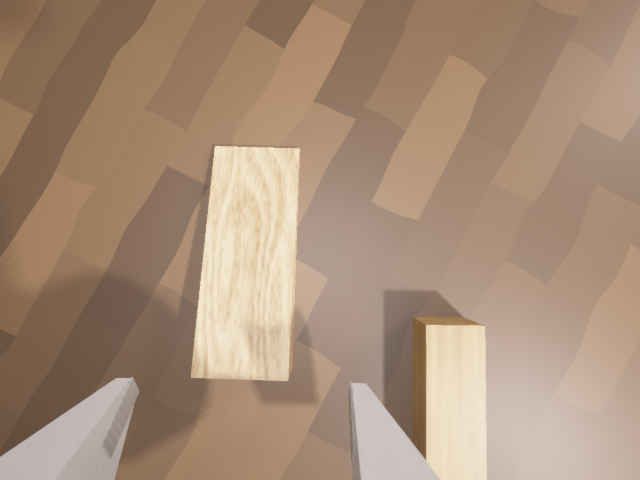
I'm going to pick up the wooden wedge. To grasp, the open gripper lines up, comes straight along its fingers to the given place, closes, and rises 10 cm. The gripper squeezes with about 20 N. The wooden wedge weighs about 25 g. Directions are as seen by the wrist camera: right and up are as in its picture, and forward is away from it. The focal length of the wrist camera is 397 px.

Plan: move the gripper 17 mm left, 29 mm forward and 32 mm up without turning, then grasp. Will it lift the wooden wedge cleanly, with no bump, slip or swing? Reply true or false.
true

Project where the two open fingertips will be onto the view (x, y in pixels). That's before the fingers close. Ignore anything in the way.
(127, 282) and (302, 286)

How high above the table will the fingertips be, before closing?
7 mm

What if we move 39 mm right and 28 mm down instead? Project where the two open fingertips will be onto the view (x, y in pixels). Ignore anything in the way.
(249, 464) and (462, 469)
